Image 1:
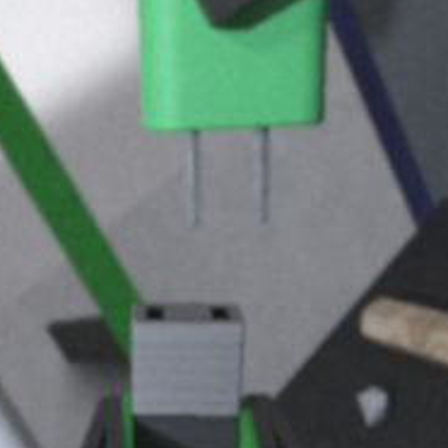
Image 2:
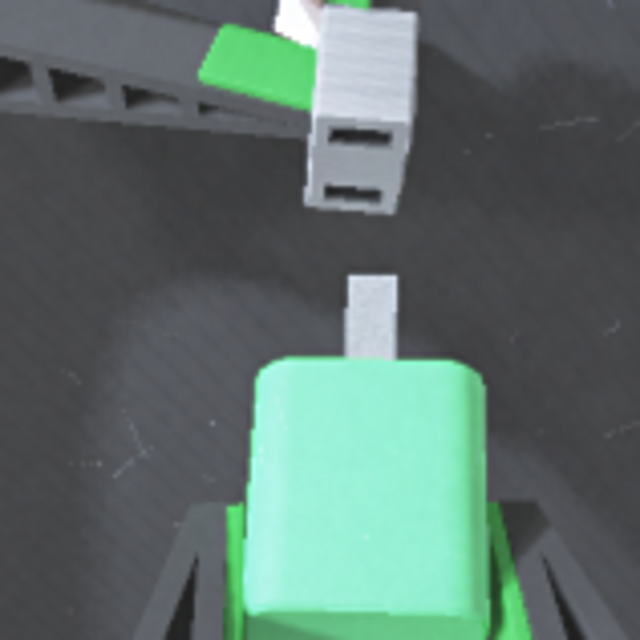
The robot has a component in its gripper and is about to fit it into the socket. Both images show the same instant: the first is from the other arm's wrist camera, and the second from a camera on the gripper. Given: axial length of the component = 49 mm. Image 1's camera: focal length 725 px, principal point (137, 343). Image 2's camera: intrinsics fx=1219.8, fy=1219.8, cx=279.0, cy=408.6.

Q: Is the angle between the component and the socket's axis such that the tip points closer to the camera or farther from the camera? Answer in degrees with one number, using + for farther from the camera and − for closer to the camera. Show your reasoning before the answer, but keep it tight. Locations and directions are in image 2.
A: Tip at (372, 303)
30 mm back along its center line: (367, 503)
If it were straight, that would be at (359, 507)
The difference has a component of 3.9 px closer to the camera
At about 2.96 px/mm, that's 3.9 / 2.96 = 1.3 mm
Its tail end leans asin(1.3 / 30) = 2° that way, so its tip points farther from the camera
=> 2

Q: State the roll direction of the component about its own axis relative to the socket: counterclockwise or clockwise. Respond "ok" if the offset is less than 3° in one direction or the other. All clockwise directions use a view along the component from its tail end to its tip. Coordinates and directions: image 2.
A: Counterclockwise

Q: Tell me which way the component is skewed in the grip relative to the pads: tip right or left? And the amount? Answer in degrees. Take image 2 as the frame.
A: 4° right

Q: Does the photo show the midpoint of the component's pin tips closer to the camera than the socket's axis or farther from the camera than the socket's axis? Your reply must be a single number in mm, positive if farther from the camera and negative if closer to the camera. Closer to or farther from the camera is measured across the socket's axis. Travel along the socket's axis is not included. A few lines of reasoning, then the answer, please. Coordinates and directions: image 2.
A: Image 2: tip at (372, 303), socket at (356, 167)
Image 1: tip at (228, 222), socket at (187, 312)
Let g be the gap along the axis, d the offset away from image 2's camera, and s the offset to the right in image 2
s ≈ 3.4 mm
In image 2 it looks 18.1 mm out along the axis: 0.79 g + 0.61 d - 0.01 s = 18.1
In image 1 it looks 7.4 mm across the axis (right is positive): 1.0 d - 0.1 s = 7.4
Solving: g = 17.0 mm, d = 7.7 mm
=> 7.7

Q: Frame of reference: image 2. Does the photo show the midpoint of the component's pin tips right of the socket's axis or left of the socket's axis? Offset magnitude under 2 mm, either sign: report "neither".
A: Right

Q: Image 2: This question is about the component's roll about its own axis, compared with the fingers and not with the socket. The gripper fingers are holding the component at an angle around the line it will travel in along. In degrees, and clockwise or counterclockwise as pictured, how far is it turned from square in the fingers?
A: 4 degrees, counterclockwise

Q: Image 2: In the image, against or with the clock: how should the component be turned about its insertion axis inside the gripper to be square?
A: with the clock
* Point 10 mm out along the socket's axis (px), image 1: (188, 262)
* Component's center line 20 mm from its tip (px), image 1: (227, 112)
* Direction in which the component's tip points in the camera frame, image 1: [0.05, 0.95, 0.32]
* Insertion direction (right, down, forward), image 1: [0.00, 0.94, 0.35]
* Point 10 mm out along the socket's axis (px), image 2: (352, 227)
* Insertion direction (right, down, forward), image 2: [0.09, -0.90, 0.44]
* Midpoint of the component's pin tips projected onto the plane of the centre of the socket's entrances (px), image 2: (378, 202)
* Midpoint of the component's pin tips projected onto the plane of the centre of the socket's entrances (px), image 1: (224, 307)

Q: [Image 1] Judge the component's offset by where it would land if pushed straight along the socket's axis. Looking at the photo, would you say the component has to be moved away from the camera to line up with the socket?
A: No

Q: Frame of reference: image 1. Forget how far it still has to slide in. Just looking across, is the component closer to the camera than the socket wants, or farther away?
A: farther away
